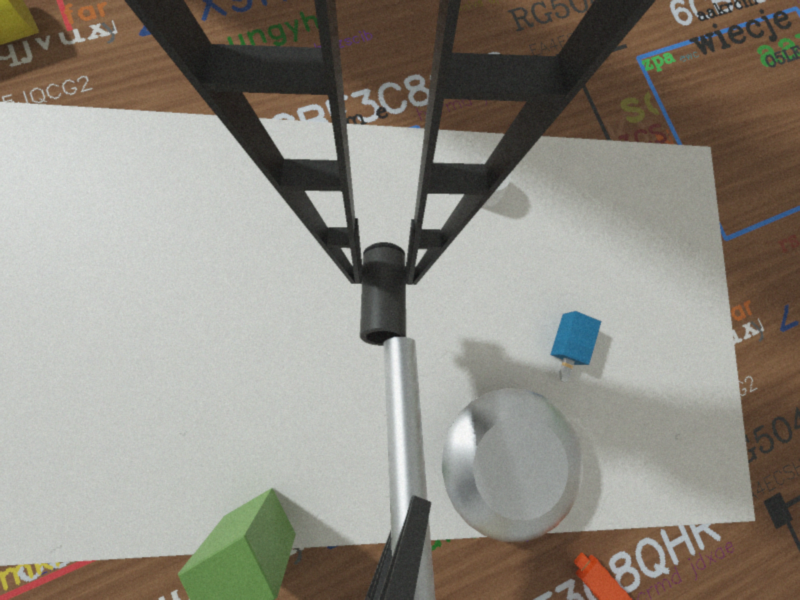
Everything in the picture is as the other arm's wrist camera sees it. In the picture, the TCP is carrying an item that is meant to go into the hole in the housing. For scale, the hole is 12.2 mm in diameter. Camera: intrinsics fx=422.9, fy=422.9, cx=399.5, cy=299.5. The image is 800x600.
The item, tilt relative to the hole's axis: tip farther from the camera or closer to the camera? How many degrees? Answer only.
0.1° closer

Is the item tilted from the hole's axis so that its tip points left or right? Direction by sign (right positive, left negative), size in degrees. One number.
-2.8

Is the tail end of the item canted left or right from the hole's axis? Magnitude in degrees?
2.8° right

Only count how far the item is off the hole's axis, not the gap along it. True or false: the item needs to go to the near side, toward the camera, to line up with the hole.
True

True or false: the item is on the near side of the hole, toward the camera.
False

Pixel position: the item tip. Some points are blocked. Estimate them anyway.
[399, 342]

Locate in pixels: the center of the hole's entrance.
[383, 338]

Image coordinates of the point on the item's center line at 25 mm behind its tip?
[403, 413]

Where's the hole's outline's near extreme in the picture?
[382, 331]

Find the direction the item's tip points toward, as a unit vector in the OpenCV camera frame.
[-0.06, -0.89, 0.45]

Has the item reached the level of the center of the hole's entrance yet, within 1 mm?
yes

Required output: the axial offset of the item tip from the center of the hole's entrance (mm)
0.7

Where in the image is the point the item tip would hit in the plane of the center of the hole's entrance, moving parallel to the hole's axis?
[399, 341]

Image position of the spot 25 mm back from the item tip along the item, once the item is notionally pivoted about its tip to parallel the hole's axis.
[399, 413]

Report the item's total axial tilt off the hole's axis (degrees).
2.9
